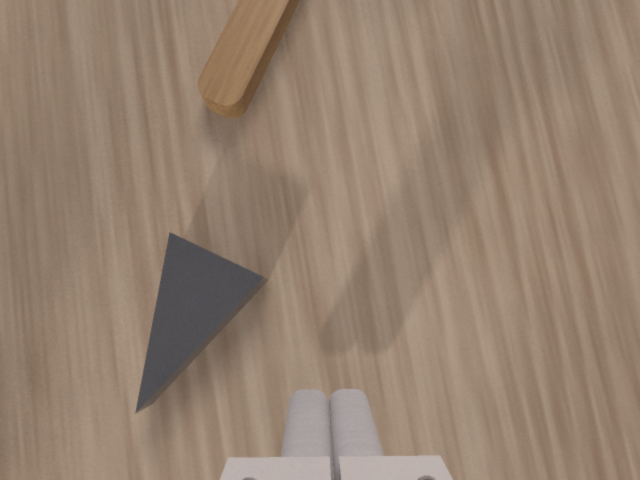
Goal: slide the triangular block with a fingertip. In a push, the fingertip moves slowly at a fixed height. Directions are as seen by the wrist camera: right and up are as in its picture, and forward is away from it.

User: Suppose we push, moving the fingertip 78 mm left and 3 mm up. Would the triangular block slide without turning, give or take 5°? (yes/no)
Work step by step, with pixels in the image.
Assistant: The push goes from [328, 402] to [102, 392].
In the image, it goes mostly left.
The center of mass is at [196, 305].
The push's line passes below the center of mass.
Pushing left, below the center of mass, turns it clockwise.
Answer: no
